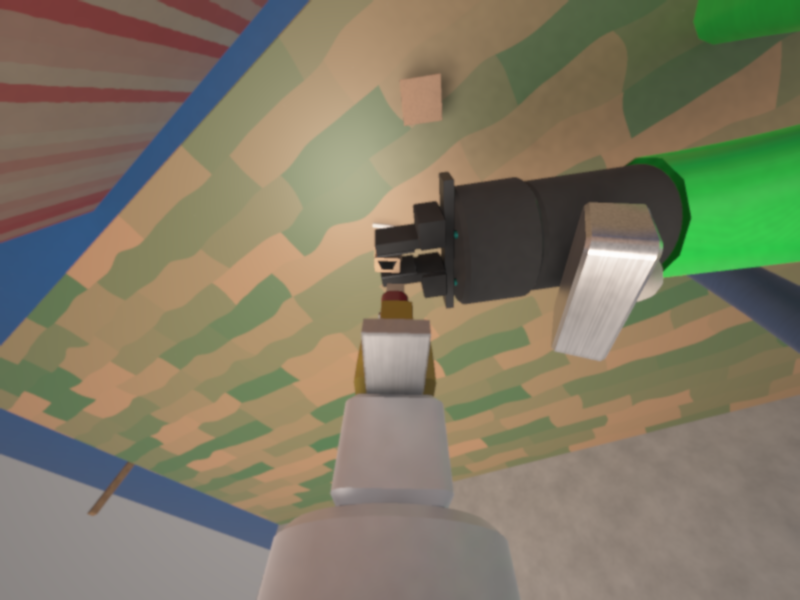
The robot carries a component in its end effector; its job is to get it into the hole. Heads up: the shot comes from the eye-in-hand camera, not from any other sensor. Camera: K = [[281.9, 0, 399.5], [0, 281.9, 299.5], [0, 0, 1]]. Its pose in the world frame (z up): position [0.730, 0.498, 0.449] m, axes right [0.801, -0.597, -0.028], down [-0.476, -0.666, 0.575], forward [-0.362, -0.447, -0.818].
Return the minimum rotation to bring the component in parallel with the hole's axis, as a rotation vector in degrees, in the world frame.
[2, -2, 0]

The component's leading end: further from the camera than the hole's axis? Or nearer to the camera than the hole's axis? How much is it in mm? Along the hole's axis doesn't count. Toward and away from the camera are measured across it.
further, 6.5 mm

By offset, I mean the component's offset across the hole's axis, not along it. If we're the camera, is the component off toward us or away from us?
away from us

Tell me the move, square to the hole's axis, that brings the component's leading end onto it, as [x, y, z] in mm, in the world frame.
[-0.5, 9.1, 0.6]

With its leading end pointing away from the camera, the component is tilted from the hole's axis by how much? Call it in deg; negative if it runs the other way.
2

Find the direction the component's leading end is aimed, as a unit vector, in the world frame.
[0.02, 0.03, -1.00]

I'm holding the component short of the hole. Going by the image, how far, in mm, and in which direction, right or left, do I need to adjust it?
6.4 mm, left
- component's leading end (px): [395, 287]
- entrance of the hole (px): [387, 265]
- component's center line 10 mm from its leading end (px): [395, 297]
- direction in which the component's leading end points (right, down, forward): [0.02, -0.60, 0.80]
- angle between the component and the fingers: 3 degrees
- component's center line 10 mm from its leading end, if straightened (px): [395, 297]
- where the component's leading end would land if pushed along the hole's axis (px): [396, 274]
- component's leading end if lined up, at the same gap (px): [385, 277]
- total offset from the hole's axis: 9.1 mm
